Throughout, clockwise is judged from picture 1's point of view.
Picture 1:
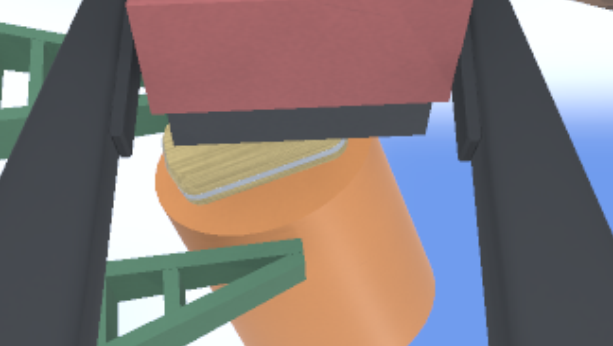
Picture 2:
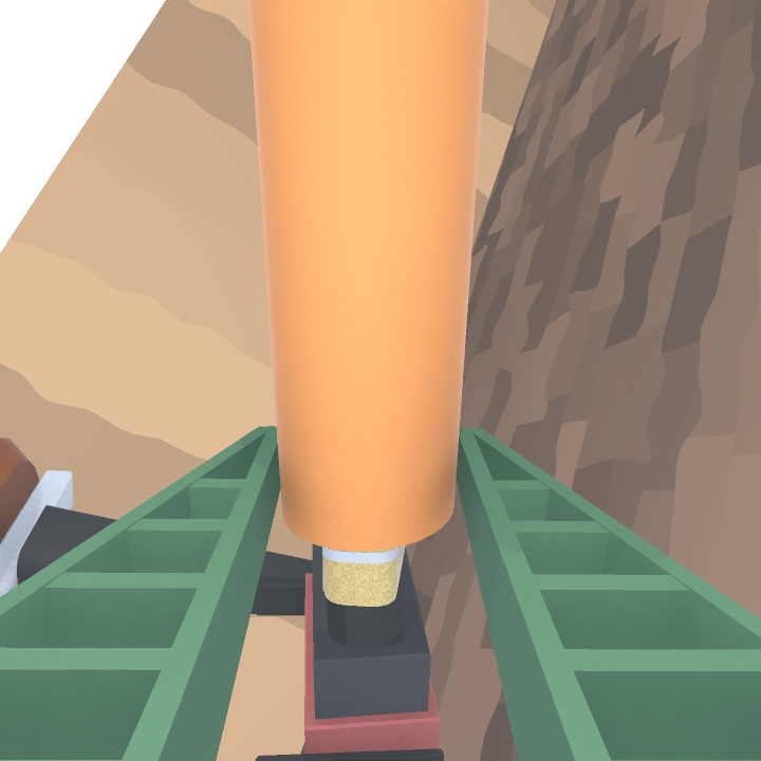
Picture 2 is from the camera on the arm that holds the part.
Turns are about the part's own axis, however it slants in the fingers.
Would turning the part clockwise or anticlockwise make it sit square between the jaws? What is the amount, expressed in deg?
7° clockwise
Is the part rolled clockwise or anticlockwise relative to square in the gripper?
Anticlockwise
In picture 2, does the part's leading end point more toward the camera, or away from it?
Away
